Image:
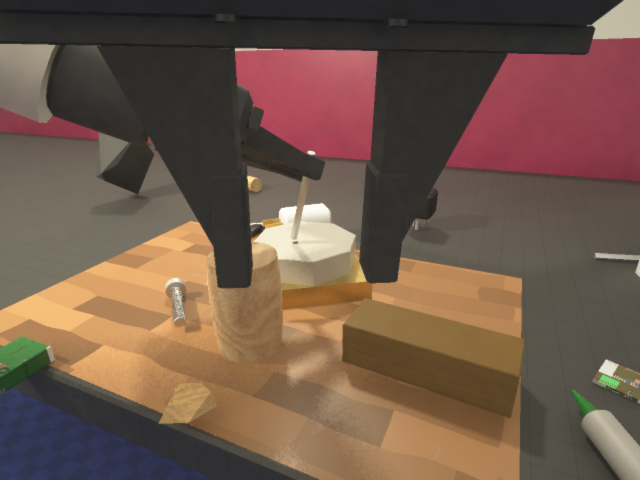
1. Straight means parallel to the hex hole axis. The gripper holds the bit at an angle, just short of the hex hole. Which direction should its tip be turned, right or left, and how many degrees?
Right, 11 degrees
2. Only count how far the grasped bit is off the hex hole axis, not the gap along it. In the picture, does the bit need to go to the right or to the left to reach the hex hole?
It needs to go to the right.
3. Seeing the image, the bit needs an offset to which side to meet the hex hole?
The right
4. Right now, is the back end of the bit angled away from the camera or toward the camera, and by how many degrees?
Toward the camera, 15 degrees
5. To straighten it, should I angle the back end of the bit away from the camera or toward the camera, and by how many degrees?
Away from the camera, 15 degrees
